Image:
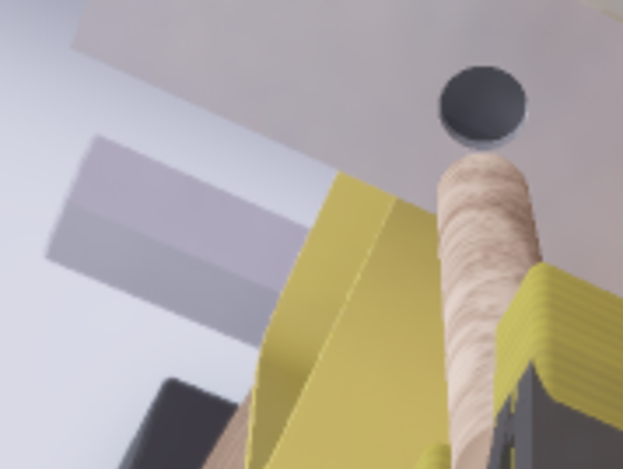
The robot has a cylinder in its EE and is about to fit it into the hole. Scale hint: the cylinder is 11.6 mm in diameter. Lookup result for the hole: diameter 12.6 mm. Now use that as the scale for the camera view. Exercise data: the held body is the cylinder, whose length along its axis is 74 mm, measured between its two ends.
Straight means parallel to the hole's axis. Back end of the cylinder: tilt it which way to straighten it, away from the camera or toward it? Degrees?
Away from the camera, 5°

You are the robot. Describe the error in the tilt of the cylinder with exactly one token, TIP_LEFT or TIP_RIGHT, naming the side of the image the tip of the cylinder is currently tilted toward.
TIP_LEFT

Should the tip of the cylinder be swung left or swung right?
It should be swung right.

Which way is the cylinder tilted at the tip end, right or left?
Left
